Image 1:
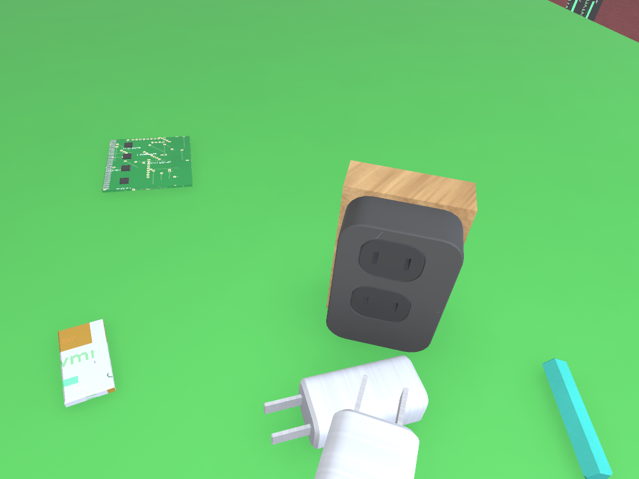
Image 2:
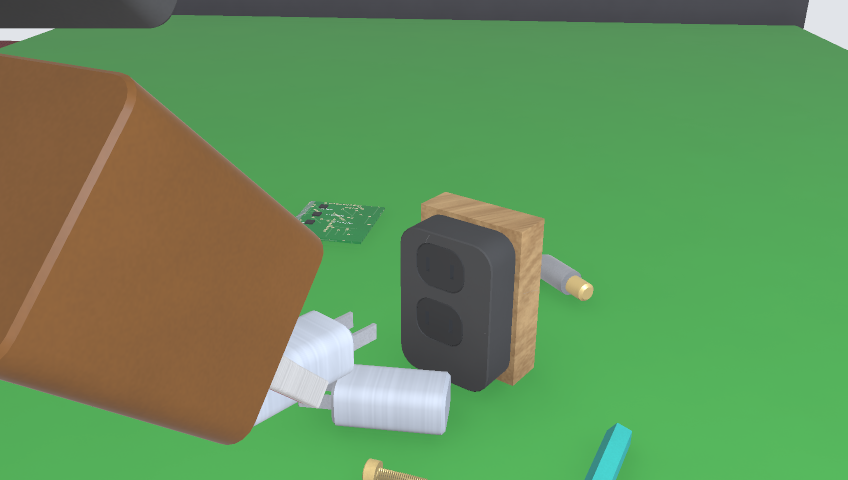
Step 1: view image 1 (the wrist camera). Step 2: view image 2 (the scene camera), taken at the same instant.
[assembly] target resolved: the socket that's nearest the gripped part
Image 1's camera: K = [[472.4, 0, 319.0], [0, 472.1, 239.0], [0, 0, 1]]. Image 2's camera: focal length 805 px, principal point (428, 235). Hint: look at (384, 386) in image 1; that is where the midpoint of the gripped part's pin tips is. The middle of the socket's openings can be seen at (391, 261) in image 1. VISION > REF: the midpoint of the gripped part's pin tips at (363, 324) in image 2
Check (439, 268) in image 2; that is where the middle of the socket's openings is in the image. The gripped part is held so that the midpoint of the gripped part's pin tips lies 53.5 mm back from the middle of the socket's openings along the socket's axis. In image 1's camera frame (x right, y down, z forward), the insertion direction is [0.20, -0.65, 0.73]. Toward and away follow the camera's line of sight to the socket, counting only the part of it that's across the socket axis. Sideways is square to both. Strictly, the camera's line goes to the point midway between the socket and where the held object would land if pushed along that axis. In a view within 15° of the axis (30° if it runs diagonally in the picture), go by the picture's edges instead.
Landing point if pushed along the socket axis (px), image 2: (445, 274)

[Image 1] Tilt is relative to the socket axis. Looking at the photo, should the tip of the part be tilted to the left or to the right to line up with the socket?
To the left.

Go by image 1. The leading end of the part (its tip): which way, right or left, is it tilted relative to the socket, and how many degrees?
Right, 5°

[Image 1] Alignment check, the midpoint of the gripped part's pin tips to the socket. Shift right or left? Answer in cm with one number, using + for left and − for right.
+0.3

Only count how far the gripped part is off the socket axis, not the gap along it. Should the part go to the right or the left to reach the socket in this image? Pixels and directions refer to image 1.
The left
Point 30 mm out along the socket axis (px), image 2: (395, 294)
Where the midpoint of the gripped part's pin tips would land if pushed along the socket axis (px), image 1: (398, 266)

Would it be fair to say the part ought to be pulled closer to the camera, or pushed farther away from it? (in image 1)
pulled
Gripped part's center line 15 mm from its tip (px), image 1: (374, 430)
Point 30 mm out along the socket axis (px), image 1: (382, 321)
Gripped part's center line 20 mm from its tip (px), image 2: (324, 344)

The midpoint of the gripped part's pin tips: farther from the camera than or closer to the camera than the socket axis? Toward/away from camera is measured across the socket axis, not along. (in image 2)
Closer

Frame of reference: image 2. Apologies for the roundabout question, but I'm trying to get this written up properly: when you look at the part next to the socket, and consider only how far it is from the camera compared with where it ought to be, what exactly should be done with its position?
Move it farther from the camera

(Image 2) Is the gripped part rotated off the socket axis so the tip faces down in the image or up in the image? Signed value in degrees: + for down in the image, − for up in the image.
+4
